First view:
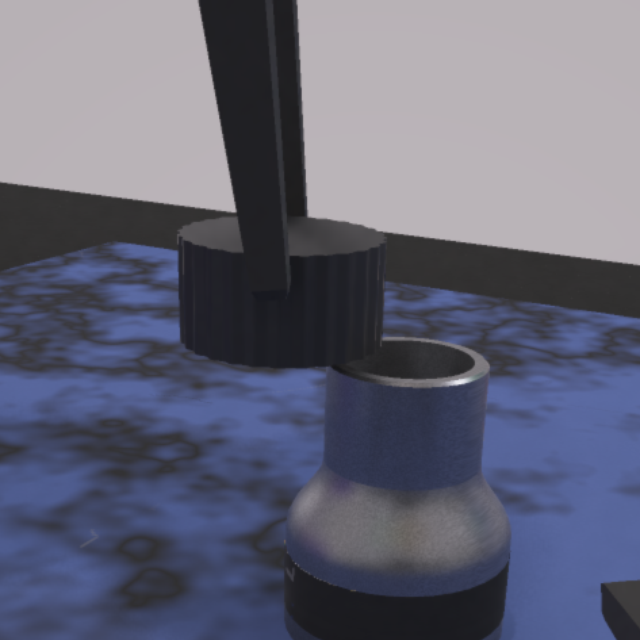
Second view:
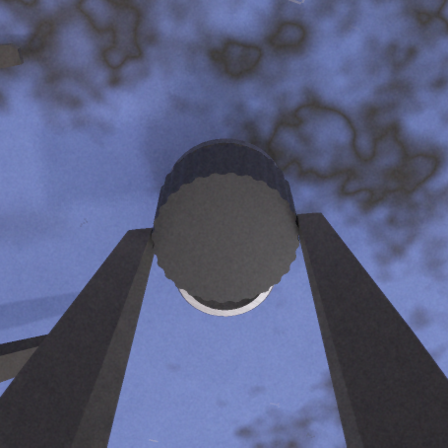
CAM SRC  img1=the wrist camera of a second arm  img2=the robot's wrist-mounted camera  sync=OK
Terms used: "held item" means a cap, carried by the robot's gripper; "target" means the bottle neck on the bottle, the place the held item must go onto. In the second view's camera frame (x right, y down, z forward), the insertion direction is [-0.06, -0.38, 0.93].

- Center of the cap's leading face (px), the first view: (281, 338)
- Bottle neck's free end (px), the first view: (408, 358)
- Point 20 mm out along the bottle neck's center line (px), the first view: (415, 234)
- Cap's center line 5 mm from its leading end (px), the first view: (282, 308)
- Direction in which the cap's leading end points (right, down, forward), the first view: [-0.04, 0.92, 0.40]
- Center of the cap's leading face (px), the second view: (226, 205)
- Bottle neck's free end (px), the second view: (225, 275)
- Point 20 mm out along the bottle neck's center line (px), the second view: (225, 322)
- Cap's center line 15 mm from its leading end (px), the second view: (226, 236)
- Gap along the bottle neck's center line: 2 mm
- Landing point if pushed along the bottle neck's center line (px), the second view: (226, 202)
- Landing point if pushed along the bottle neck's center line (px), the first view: (281, 349)

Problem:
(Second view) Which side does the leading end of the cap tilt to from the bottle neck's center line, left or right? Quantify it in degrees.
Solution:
0°

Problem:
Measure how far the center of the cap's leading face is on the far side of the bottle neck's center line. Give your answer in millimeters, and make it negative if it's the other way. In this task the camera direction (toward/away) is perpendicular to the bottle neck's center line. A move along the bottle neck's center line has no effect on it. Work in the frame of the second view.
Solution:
-21

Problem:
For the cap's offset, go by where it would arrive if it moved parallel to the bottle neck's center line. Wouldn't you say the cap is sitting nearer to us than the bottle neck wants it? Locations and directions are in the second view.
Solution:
Yes
